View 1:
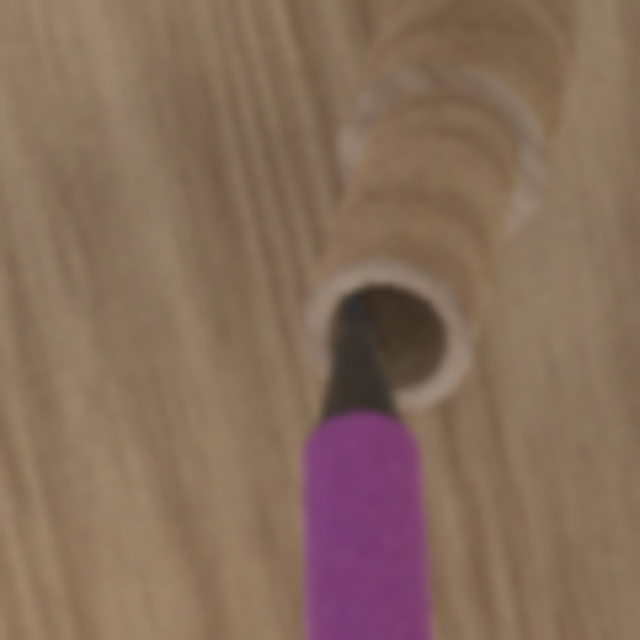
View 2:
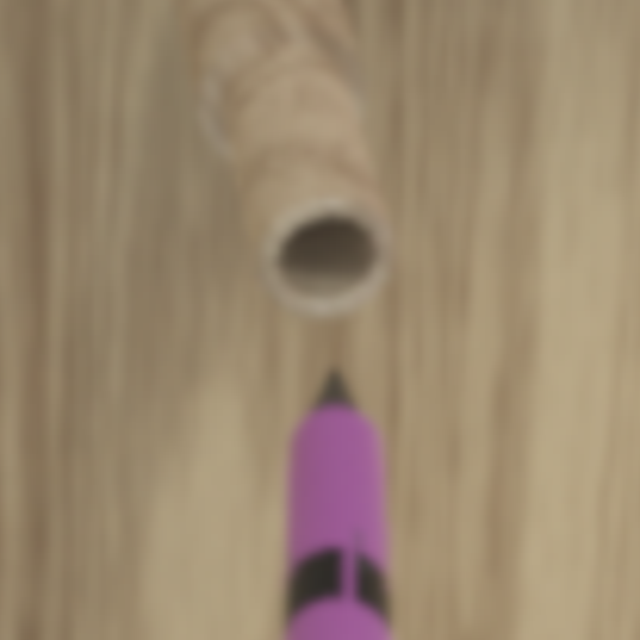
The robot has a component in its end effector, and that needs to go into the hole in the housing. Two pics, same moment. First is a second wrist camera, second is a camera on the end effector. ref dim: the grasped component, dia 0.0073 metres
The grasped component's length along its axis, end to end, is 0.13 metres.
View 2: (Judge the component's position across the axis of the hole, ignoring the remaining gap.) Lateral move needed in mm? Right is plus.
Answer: 1.8 mm
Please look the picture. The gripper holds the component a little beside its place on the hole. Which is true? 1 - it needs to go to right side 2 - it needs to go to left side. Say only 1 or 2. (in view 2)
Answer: 1
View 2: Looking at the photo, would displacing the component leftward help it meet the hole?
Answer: No
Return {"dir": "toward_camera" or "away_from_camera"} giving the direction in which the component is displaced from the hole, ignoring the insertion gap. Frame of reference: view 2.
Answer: {"dir": "away_from_camera"}
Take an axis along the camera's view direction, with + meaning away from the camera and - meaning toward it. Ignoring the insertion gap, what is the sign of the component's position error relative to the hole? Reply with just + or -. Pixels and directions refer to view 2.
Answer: +
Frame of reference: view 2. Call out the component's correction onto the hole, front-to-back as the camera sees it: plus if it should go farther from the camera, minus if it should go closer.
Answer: -6.6 mm
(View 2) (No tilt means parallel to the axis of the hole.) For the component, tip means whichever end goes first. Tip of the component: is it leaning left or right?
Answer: Right.
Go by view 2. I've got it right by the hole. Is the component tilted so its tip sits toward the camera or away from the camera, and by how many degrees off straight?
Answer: Tip away from the camera, 15°
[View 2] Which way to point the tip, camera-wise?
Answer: Toward the camera.
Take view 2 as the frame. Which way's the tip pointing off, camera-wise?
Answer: Away from the camera.
